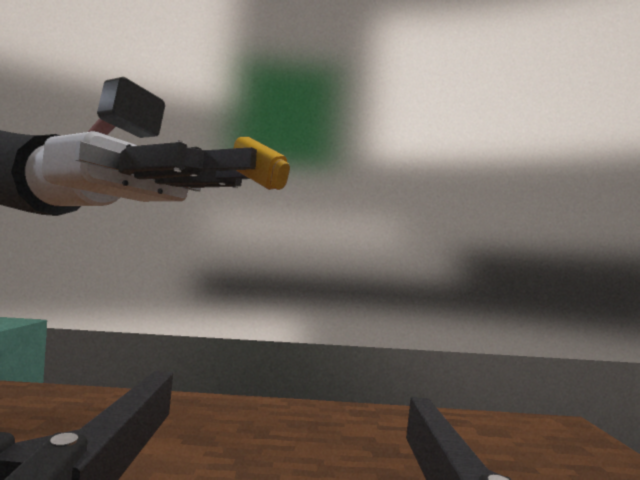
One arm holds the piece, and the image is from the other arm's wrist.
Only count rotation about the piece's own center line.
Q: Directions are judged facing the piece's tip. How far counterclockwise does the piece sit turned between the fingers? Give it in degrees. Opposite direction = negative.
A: 20
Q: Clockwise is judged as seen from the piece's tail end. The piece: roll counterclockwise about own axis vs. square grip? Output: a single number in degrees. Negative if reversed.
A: -20
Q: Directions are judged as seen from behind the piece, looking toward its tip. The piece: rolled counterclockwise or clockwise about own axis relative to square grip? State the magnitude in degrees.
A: 20 deg clockwise
